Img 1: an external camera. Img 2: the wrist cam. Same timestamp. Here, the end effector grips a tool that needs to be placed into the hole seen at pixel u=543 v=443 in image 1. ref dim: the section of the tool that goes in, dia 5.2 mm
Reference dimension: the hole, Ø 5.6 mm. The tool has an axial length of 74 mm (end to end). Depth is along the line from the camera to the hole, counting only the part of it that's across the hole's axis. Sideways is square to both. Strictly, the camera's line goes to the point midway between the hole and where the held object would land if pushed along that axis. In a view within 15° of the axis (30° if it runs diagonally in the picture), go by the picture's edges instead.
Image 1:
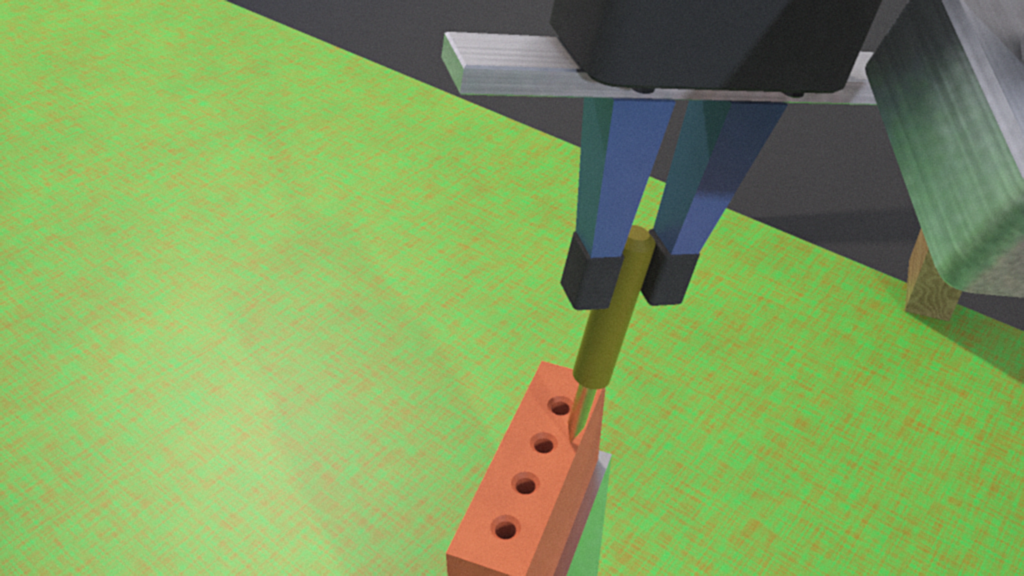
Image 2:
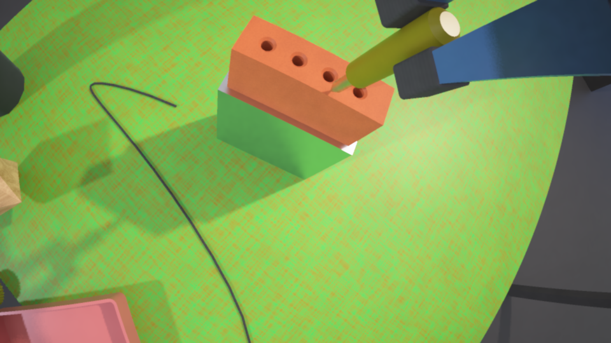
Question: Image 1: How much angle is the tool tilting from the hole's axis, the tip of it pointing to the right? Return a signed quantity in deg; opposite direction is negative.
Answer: -9
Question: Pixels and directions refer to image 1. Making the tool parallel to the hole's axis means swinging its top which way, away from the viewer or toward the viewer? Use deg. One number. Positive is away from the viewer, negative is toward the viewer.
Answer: -4
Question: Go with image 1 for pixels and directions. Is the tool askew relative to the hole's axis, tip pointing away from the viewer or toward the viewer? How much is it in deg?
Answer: 4° toward
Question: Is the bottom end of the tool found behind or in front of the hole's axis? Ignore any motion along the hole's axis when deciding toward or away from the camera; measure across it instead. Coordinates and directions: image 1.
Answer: behind
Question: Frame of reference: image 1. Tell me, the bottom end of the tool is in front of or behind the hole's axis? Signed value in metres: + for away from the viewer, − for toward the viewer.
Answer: +0.0010
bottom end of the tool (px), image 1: [570, 441]
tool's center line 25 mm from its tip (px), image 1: [590, 379]
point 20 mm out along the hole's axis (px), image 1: [545, 395]
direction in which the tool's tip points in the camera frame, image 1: [-0.17, 0.78, 0.61]
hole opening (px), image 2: [329, 75]
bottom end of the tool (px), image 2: [330, 90]
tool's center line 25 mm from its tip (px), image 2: [357, 75]
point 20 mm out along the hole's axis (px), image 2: [347, 53]
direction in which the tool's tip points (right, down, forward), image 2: [-0.30, 0.00, 0.95]
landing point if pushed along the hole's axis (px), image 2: [330, 91]
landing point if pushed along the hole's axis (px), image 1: [570, 442]
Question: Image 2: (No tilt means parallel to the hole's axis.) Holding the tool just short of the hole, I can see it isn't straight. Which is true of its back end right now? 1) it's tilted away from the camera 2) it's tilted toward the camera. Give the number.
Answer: 2
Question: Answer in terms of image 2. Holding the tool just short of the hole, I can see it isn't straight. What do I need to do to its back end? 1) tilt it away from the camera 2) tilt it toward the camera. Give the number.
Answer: 1
